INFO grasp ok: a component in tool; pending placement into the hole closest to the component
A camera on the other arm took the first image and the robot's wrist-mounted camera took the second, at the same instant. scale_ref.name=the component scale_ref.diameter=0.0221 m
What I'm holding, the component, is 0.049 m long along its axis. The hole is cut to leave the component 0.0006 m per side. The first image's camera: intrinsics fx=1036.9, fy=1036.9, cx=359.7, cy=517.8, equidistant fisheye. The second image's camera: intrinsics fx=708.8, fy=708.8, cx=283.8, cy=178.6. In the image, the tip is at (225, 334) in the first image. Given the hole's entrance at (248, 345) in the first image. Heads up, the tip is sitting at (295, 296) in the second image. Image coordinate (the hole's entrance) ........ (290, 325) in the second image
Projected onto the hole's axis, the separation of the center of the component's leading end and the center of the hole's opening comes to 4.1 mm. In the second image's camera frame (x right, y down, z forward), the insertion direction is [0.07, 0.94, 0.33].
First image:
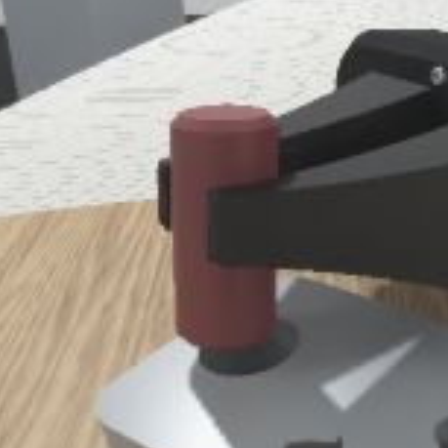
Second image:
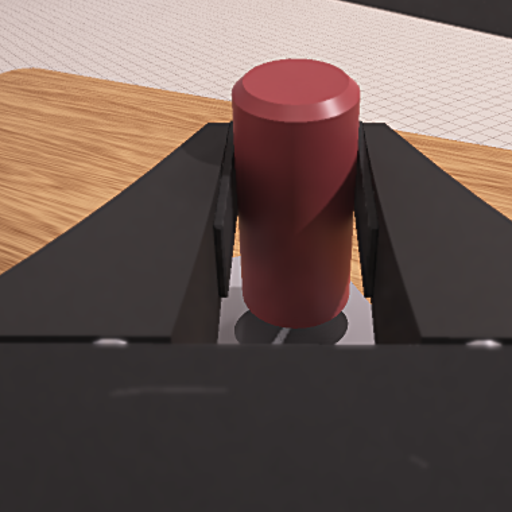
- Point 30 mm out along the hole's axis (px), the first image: (221, 226)
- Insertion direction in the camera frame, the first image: [0.13, 0.72, 0.68]
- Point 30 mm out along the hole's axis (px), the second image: (279, 187)
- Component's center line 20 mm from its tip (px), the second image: (295, 219)
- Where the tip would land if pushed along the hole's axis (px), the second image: (297, 314)
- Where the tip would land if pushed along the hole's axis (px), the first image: (229, 350)

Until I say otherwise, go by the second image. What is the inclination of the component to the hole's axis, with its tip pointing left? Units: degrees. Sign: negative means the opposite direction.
3.2

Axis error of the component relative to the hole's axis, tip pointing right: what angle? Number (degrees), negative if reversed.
-3.2

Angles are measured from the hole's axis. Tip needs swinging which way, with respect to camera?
Toward the camera.

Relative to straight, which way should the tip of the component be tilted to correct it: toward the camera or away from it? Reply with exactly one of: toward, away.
toward

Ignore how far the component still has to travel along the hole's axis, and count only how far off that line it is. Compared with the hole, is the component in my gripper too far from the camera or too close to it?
It's too far from the camera.
